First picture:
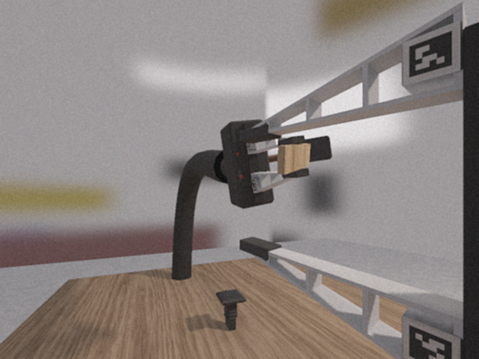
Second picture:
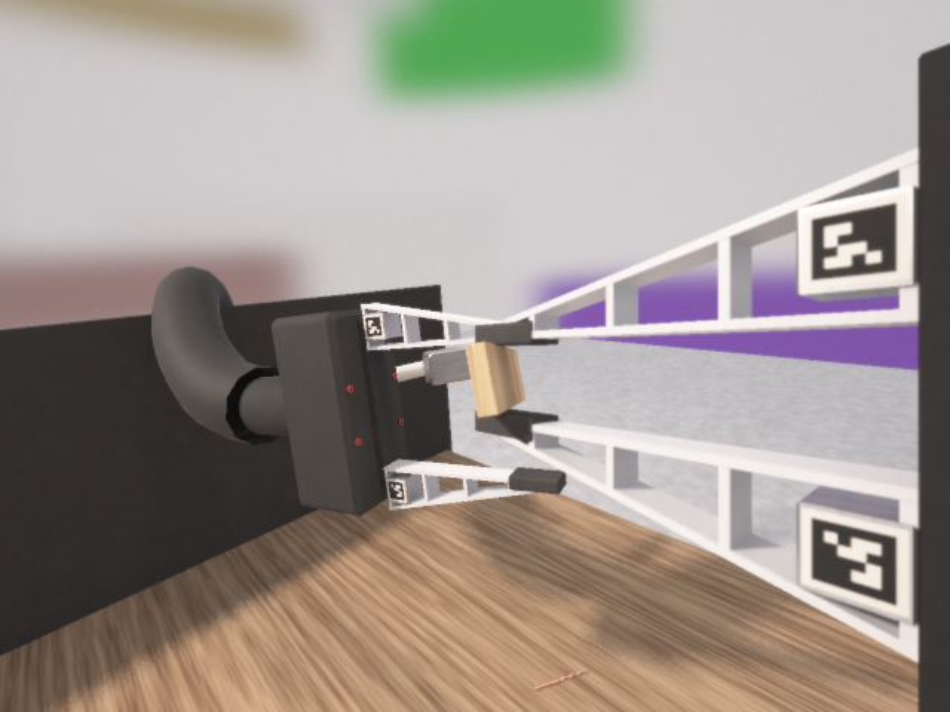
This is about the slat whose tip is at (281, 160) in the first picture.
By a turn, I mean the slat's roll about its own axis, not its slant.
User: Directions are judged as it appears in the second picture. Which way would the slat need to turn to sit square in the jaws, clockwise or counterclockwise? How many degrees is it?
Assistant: clockwise, 11°
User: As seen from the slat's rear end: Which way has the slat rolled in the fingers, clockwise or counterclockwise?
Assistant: counterclockwise
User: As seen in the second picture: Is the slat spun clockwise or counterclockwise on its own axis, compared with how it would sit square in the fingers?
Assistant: counterclockwise
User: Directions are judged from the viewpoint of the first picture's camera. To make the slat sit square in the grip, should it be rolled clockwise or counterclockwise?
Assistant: counterclockwise
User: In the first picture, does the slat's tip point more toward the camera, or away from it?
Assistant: toward
